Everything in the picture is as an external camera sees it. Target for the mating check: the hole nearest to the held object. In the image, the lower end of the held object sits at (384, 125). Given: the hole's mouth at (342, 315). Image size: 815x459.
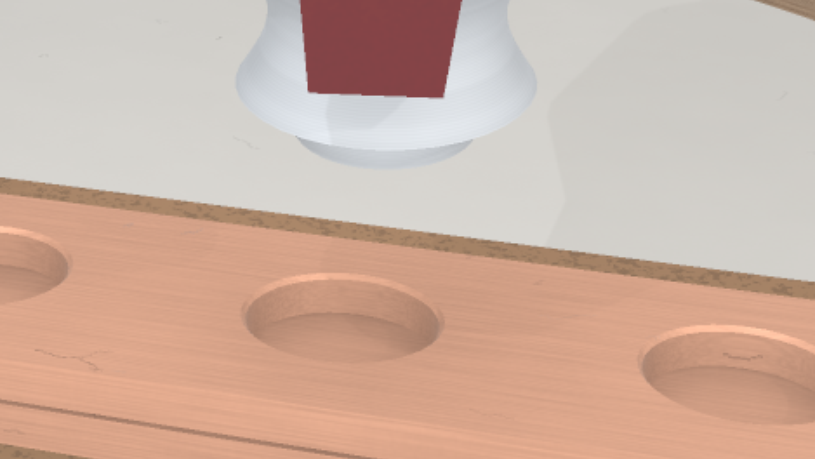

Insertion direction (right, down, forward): [-0.03, 0.92, 0.40]
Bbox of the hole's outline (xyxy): [246, 275, 439, 360]
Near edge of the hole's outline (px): (339, 360)

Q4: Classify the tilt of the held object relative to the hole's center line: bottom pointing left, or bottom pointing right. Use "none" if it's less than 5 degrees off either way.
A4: none

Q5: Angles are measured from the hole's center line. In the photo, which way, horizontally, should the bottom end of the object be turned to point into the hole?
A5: Left
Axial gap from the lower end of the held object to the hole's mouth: 30.3 mm

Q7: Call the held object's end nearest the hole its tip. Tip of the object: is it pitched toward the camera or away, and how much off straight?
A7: Away, 7°

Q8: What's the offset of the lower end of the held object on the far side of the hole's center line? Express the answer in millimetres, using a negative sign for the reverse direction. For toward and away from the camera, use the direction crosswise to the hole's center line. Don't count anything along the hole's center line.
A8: -5.3

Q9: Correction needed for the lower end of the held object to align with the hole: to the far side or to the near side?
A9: Far side
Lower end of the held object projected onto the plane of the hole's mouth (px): (372, 334)
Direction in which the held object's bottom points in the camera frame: [0.02, 0.86, 0.51]
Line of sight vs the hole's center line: 64 degrees
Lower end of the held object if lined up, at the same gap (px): (353, 110)
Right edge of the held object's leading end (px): (476, 127)
